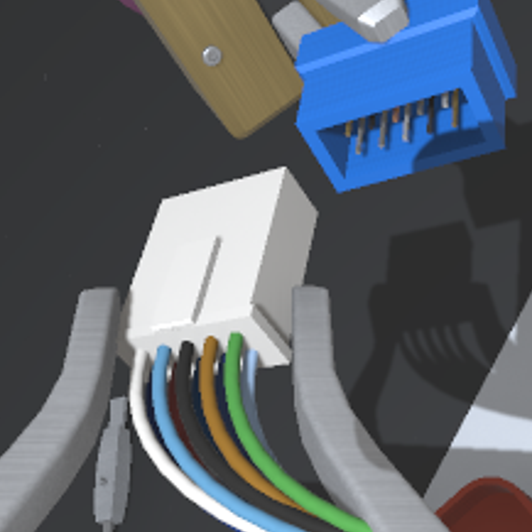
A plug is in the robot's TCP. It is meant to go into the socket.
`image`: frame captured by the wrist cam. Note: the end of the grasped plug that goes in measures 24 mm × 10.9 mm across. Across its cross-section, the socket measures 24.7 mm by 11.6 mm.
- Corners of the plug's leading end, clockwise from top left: (162, 198), (286, 165), (318, 211), (197, 240)
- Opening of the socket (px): (399, 136)
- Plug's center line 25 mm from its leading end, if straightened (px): (210, 324)

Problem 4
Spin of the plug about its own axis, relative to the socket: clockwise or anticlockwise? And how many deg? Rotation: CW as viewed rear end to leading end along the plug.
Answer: Anticlockwise, 1 degree

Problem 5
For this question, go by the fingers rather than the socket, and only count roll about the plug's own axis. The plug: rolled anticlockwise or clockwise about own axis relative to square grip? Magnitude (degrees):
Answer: Anticlockwise, 29 degrees

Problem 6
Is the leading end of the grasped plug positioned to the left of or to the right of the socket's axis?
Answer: Left

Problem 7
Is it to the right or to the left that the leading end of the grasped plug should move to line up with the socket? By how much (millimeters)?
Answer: Right, 23.9 mm
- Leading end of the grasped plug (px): (239, 205)

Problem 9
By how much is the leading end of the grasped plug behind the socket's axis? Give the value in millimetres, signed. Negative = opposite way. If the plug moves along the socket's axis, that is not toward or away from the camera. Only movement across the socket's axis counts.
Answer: 11.9

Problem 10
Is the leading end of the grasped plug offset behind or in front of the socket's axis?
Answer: Behind

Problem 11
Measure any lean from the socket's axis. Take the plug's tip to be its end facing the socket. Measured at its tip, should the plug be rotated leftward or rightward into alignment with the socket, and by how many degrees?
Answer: Leftward, 2°

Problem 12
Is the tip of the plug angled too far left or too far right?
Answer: Too far right
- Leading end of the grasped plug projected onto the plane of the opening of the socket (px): (248, 165)

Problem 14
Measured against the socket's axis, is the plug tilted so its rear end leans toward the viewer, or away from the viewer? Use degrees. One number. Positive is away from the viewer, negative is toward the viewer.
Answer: 2

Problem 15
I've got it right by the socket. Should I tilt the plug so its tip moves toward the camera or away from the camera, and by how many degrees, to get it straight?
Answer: Tip away from the camera, 2°
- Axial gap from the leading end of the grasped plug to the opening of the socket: 9.6 mm
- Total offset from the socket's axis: 26.7 mm
